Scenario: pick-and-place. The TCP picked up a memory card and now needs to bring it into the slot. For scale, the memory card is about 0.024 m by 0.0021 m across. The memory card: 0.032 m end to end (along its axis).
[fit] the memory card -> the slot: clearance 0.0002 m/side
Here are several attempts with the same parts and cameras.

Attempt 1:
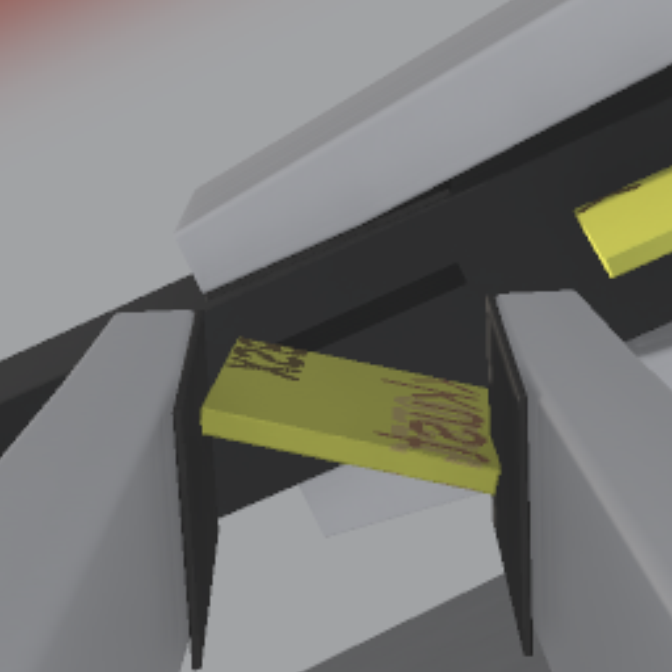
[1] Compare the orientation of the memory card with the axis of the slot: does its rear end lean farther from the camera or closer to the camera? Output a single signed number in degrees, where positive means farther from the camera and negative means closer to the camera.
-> -6
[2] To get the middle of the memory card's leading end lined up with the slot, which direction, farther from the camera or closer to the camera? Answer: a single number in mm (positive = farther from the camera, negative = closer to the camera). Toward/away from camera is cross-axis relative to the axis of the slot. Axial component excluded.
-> -1.8
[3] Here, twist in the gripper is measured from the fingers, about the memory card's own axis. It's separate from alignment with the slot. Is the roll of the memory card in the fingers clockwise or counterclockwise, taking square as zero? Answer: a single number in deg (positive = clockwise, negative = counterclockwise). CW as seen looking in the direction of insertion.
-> 14

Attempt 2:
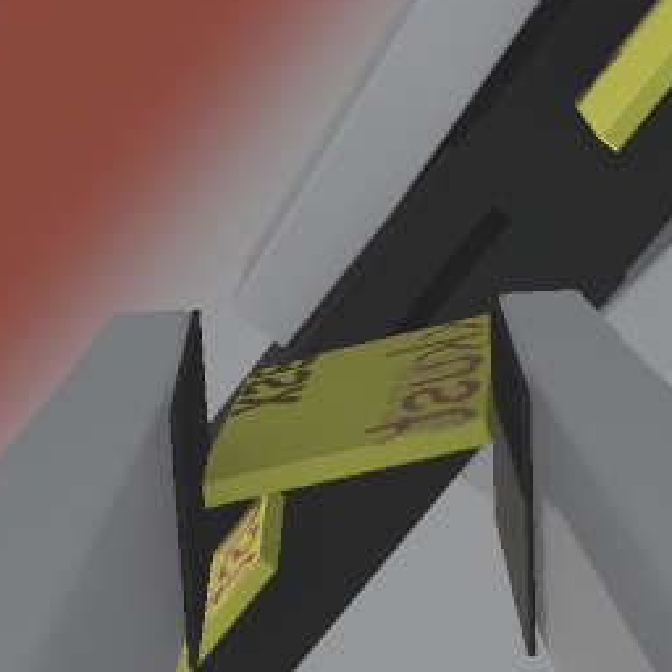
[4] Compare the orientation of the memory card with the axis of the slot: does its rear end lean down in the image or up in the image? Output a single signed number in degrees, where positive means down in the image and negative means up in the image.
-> 1
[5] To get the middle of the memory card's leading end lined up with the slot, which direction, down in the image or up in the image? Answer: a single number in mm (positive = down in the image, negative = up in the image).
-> -1.5
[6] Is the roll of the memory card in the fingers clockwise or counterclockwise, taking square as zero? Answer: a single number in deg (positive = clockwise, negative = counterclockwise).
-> -13

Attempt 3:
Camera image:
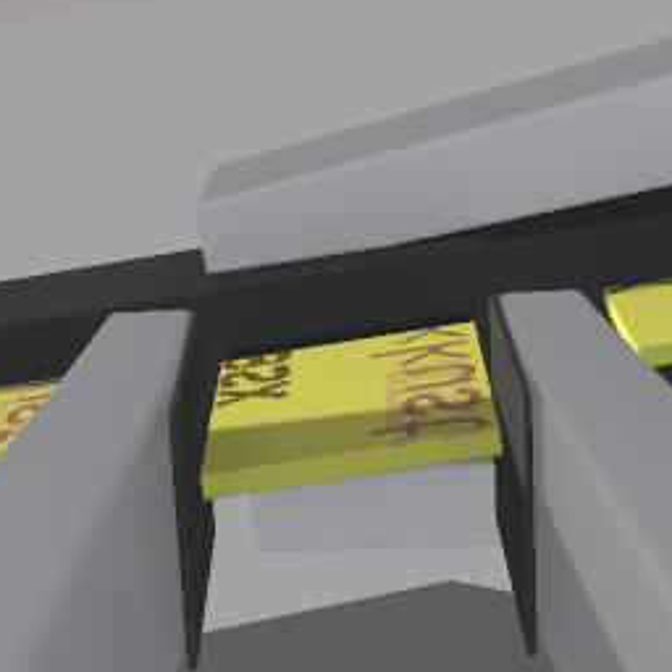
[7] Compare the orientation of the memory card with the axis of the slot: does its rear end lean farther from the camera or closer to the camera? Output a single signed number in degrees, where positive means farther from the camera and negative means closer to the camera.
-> 0
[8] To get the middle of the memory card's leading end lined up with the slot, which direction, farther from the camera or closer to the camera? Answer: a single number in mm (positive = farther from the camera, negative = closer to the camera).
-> 0.0
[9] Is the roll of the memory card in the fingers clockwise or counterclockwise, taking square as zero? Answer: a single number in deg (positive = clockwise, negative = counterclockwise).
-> -7

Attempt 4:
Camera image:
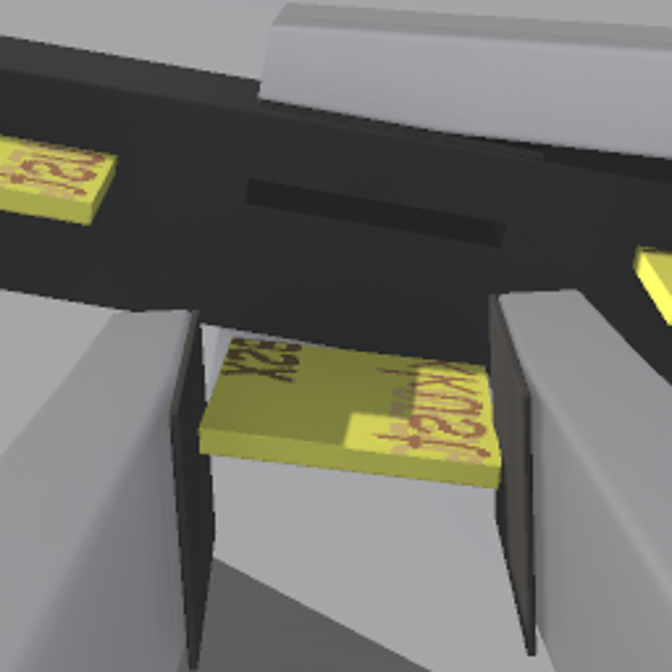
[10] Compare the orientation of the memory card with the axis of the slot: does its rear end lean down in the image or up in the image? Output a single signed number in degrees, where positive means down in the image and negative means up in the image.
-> -3
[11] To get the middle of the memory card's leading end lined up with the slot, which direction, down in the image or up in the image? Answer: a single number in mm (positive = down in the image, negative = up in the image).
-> -14.2
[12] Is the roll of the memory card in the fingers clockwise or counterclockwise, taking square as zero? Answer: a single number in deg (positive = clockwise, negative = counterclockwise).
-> 9
